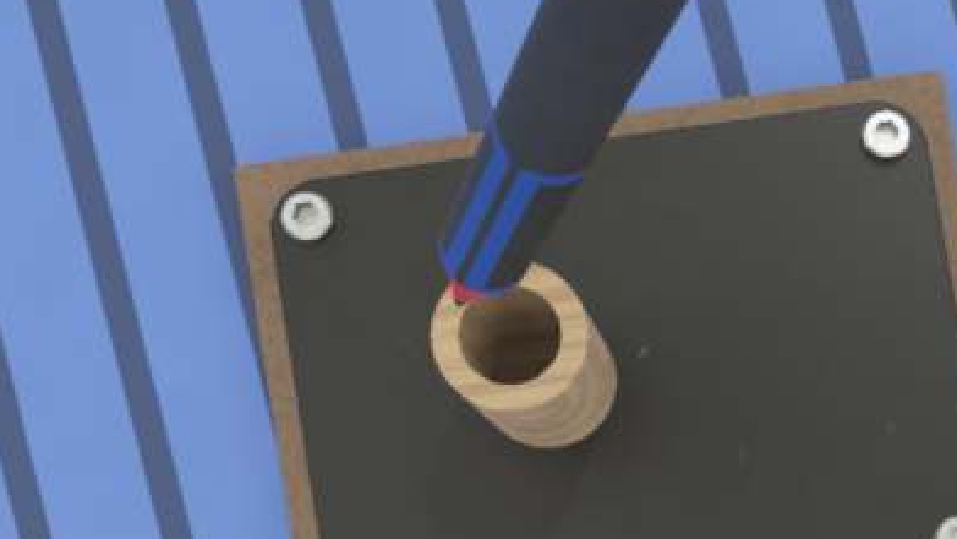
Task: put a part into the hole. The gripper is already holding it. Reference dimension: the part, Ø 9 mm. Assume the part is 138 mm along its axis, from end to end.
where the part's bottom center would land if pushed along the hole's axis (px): (482,329)
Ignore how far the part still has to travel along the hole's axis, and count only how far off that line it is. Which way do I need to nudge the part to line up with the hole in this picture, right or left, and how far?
Right, 3 mm
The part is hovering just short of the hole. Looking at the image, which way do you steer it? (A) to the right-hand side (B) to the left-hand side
A
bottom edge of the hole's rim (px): (509,385)
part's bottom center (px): (458,302)
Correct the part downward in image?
Yes
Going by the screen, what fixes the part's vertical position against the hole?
Bring it lower
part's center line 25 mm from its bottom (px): (501,219)
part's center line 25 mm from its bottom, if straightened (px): (397,233)
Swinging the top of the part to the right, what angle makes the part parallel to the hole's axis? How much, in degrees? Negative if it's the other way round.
-22
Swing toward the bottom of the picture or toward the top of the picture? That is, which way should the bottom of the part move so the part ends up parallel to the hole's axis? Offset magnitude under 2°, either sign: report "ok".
up
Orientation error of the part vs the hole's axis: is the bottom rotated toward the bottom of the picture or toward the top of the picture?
down
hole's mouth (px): (509,334)
